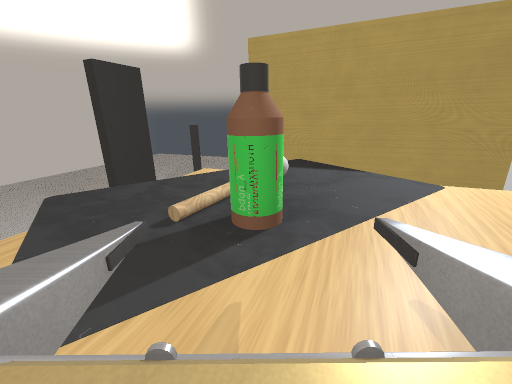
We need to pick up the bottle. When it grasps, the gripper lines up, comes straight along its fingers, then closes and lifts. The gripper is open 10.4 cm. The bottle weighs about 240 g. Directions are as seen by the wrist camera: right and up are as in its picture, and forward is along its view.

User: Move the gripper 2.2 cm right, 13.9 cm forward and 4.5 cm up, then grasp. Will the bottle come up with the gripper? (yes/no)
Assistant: no

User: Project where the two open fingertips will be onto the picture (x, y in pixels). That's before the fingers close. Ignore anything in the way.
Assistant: (229, 163) and (330, 161)

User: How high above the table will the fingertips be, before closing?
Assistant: 6.6 cm

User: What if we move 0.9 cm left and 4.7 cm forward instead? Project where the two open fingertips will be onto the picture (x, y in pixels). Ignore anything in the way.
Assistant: (164, 216) and (324, 213)

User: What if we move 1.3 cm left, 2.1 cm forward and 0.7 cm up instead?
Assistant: (140, 207) and (330, 204)

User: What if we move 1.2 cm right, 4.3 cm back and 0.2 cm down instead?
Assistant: (124, 252) and (489, 247)

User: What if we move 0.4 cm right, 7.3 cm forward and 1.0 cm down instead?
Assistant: (195, 225) and (332, 223)

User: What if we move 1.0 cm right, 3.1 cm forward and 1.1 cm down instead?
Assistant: (187, 237) and (365, 234)

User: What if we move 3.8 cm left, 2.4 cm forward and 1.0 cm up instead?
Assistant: (99, 201) and (285, 198)

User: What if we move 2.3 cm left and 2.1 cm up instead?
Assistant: (97, 180) and (323, 176)
